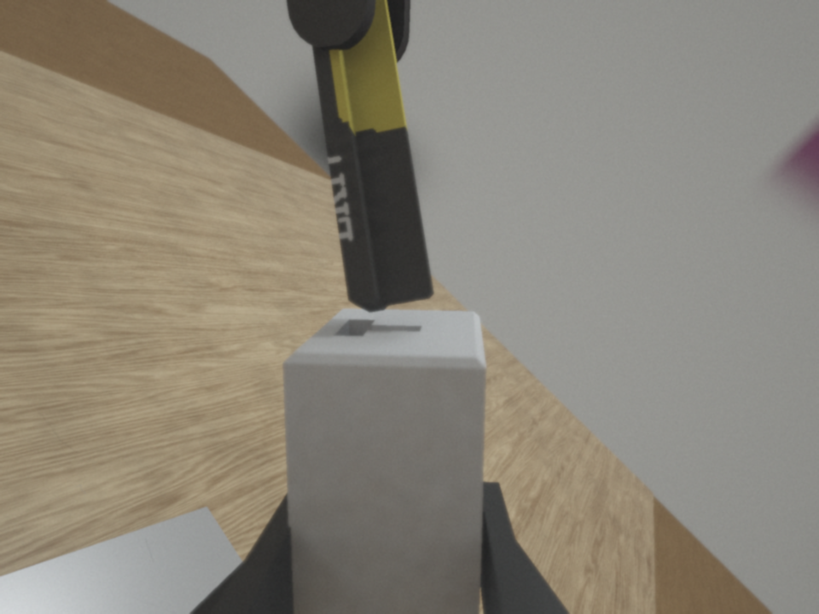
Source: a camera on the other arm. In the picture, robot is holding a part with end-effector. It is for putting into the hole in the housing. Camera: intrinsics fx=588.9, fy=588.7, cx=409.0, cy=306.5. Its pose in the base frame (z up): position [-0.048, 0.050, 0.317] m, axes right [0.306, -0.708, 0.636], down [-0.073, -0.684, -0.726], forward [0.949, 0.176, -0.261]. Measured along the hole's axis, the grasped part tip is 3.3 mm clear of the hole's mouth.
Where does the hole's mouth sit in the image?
(381, 327)
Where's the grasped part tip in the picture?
(395, 303)
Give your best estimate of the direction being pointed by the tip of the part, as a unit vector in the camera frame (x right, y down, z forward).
[0.15, 0.98, -0.13]
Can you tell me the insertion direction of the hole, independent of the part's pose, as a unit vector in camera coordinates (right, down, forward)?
[0.00, 0.98, 0.18]
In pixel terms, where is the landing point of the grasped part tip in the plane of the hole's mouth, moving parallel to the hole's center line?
(395, 326)
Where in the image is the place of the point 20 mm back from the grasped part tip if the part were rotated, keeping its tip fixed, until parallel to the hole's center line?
(395, 159)
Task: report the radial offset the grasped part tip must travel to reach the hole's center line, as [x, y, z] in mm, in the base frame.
[-1.4, 1.2, -1.2]
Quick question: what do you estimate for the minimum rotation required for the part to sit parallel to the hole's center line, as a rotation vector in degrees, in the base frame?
[14, -10, 10]
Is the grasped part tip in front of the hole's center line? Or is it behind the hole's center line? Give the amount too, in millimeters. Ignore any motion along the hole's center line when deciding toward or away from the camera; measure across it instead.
0.8 mm behind
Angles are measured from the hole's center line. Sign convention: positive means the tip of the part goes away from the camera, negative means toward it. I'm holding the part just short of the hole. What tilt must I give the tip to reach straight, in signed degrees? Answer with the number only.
18
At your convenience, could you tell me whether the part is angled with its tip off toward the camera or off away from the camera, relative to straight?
Toward
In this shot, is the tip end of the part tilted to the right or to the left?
It's tilted to the right.
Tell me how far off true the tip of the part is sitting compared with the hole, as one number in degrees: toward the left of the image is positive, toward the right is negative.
-8°
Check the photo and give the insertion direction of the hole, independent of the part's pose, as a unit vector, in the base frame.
[0.10, -0.64, -0.76]
